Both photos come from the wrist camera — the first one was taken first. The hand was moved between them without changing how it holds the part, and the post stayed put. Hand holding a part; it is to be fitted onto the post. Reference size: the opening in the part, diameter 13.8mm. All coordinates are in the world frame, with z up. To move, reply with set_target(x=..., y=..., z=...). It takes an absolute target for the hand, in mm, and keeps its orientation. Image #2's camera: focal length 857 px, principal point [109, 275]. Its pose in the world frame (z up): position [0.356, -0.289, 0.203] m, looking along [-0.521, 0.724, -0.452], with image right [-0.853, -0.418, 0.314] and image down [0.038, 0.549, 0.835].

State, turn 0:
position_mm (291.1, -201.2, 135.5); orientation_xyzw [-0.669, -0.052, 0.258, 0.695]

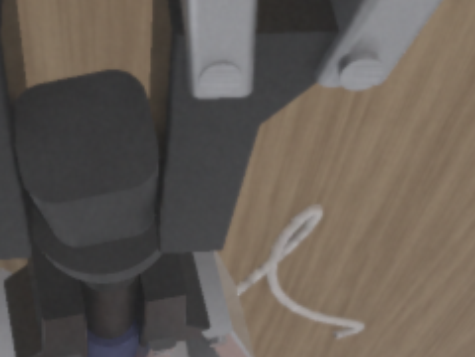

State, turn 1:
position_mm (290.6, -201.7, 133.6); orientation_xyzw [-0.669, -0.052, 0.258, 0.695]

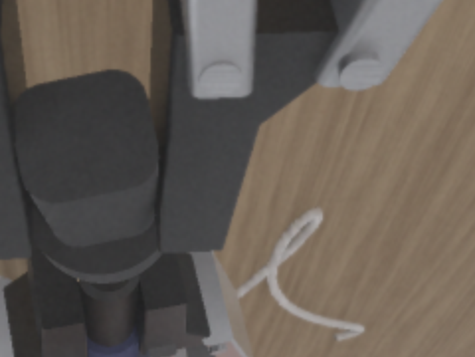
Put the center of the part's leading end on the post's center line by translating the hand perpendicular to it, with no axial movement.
set_target(x=289.2, y=-202.9, z=131.1)

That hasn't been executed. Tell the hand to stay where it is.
set_target(x=290.6, y=-201.7, z=133.6)

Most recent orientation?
[-0.669, -0.052, 0.258, 0.695]

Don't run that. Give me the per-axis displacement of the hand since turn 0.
(-0.5, -0.5, -1.9)
